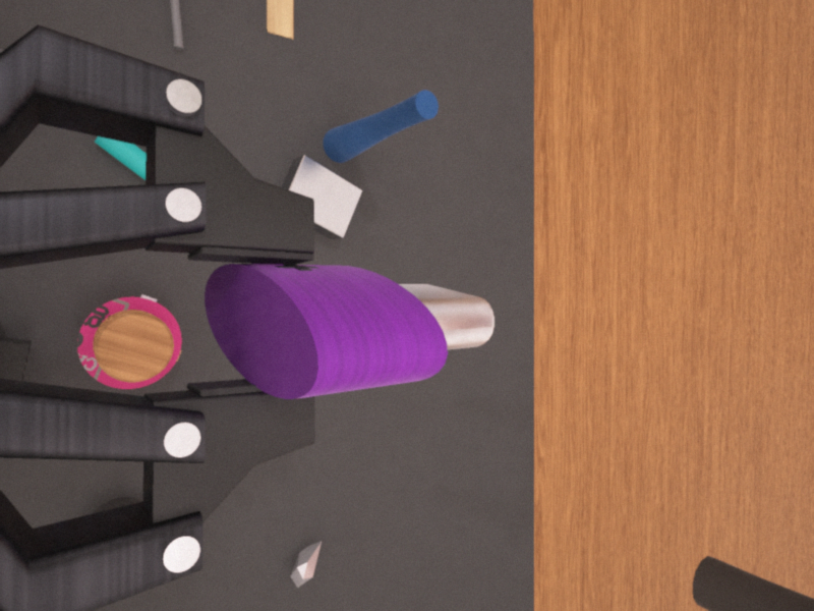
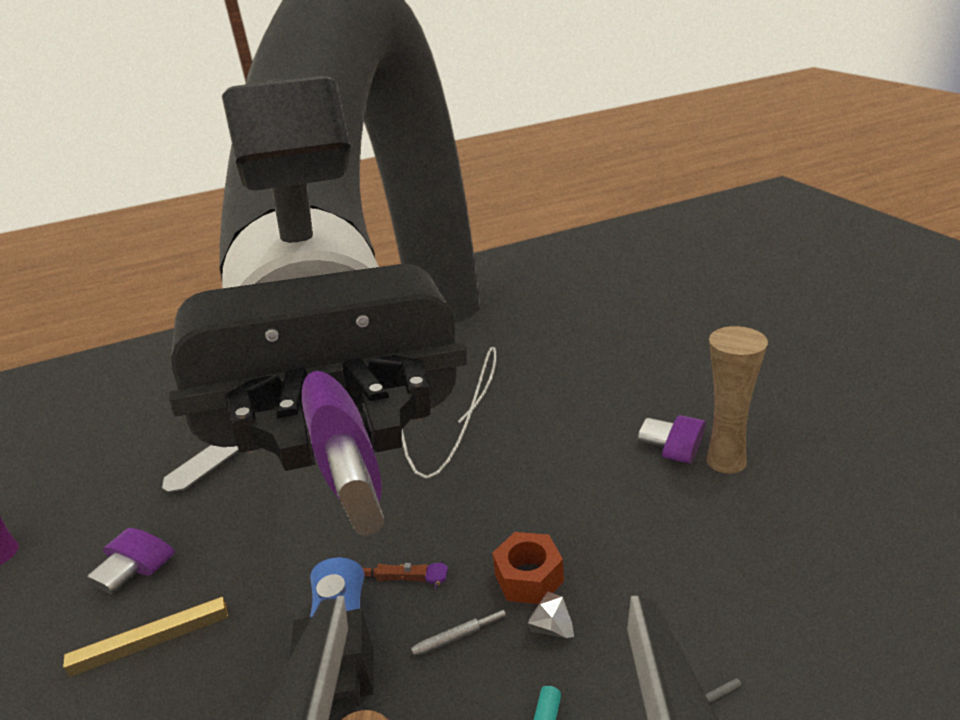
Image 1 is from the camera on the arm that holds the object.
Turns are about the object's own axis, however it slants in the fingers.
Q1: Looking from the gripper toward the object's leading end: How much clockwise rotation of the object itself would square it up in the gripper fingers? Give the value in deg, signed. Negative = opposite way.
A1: -12

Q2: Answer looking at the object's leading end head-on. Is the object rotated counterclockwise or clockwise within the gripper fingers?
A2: counterclockwise
